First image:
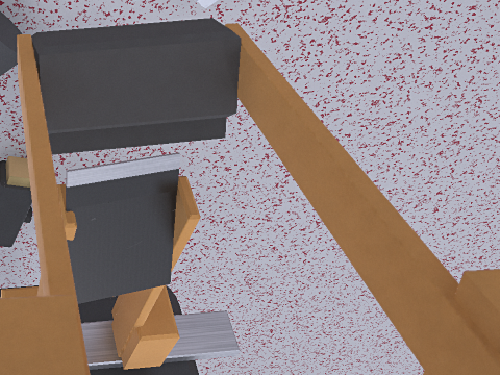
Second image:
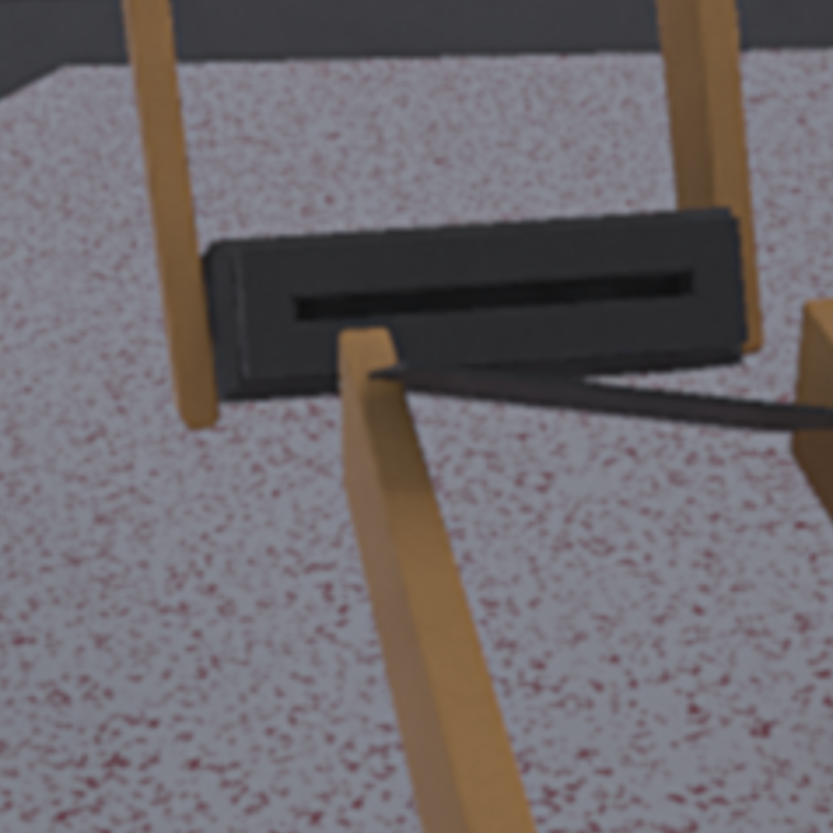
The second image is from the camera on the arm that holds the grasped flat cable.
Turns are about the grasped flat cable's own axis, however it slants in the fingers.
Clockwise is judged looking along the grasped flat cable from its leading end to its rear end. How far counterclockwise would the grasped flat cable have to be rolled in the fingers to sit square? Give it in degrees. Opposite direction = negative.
-10

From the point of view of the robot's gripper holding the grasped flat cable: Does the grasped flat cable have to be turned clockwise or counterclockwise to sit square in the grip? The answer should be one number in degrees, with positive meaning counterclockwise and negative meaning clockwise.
10
